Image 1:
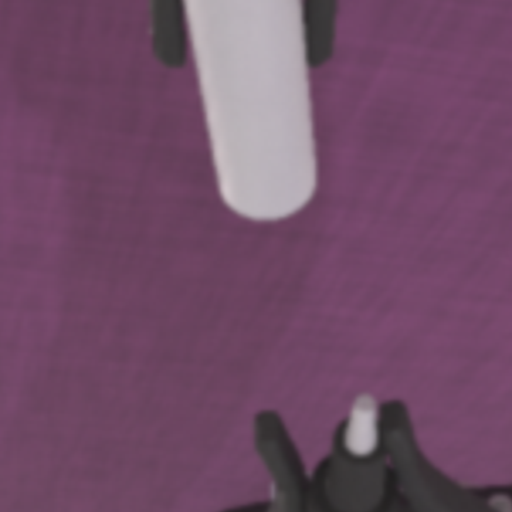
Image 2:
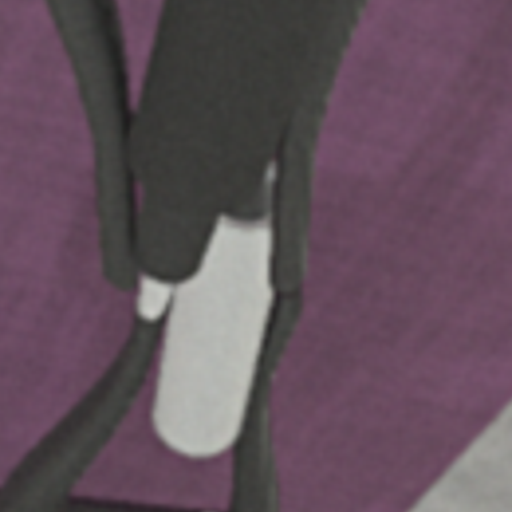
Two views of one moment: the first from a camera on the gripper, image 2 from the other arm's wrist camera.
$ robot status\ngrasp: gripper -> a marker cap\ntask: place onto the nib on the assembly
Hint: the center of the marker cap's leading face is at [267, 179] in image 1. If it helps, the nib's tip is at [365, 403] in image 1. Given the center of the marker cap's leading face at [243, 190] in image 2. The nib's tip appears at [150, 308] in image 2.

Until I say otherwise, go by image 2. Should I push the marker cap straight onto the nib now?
No. Tilt the marker cap's tail end 5° left, pivoting on its leading end. Move the marker cap 4.8 mm left and 24.5 mm towards the camera. Then guide it straight on.
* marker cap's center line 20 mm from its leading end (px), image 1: [252, 71]
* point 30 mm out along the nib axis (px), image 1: [384, 254]
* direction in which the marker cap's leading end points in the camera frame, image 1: [0.06, 0.54, 0.84]
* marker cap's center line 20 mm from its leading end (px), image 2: [220, 300]
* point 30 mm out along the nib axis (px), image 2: [104, 456]
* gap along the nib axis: 10.8 mm
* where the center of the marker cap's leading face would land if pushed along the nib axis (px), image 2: [265, 126]
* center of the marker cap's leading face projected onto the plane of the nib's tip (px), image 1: [267, 233]
